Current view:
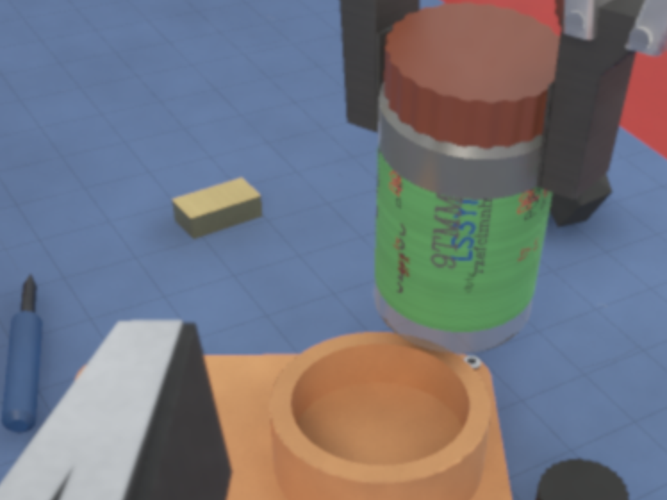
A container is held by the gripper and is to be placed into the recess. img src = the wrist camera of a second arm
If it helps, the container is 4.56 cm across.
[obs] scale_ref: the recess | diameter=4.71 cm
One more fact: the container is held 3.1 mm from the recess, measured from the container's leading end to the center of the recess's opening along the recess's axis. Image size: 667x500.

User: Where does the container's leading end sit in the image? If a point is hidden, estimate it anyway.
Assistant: (452, 301)
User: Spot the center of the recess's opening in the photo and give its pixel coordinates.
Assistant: (380, 401)
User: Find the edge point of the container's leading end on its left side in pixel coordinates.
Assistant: (381, 296)
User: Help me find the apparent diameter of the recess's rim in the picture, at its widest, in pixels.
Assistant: 178
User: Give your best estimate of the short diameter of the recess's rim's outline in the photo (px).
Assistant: 121
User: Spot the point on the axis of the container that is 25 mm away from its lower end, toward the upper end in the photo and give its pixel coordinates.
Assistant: (459, 233)
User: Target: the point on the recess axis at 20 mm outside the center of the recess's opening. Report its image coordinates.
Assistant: (382, 342)
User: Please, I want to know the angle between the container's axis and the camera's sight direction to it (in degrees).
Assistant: 47
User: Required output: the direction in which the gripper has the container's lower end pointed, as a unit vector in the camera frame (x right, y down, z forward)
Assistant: [-0.08, 0.64, 0.76]
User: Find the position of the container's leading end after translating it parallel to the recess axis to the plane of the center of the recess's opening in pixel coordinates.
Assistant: (451, 310)
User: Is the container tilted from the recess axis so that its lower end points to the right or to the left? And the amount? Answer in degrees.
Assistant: 1 degree left
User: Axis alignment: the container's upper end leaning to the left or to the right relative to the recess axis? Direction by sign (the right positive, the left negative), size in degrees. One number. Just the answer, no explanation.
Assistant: 1
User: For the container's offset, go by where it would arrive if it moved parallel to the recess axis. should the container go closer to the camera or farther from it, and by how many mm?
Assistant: closer to the camera, 41 mm
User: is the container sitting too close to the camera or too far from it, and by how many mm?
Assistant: too far from the camera, 41 mm
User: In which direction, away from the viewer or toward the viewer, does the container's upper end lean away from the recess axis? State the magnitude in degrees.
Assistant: 5 degrees toward
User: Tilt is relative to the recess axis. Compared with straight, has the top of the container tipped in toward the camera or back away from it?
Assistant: It has tipped 5 degrees in toward the camera.
